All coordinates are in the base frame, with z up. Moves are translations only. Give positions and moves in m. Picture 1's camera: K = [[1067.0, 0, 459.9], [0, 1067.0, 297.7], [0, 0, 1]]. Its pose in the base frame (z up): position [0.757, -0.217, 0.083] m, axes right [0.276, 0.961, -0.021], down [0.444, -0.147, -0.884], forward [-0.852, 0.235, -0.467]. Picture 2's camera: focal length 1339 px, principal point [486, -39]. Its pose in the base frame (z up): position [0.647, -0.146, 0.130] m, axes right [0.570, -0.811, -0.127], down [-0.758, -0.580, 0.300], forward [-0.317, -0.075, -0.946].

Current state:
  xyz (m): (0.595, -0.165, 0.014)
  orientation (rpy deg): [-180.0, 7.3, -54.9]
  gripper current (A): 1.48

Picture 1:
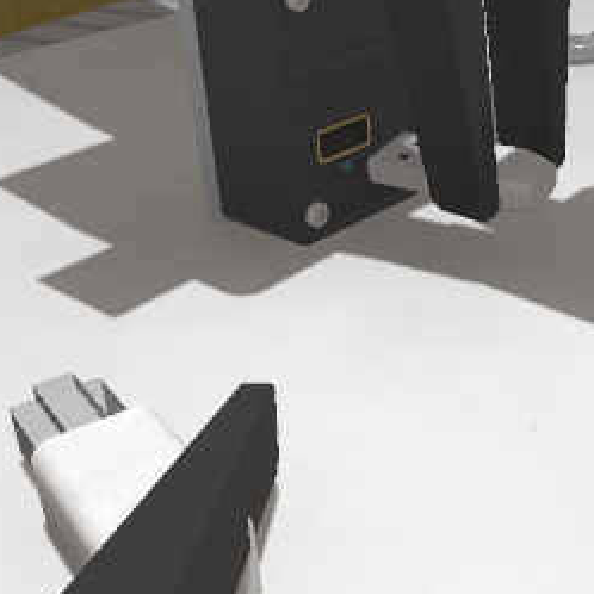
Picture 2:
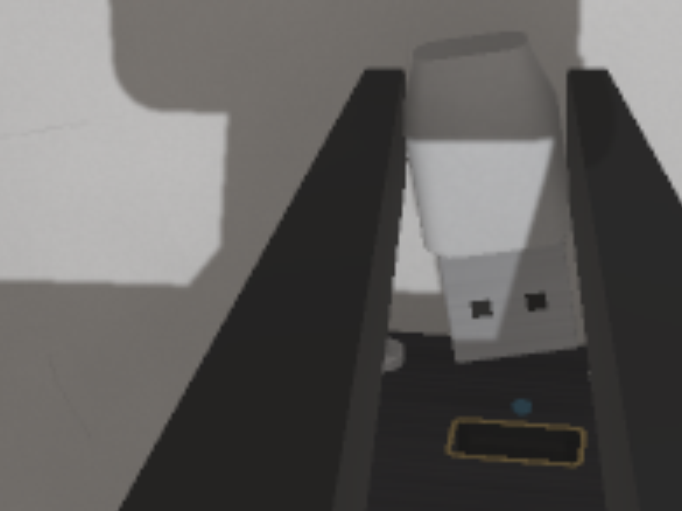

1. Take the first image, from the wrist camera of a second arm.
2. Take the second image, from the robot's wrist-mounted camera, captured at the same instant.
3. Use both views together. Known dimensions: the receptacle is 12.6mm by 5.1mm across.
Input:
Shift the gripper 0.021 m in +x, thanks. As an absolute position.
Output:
(0.616, -0.165, 0.014)
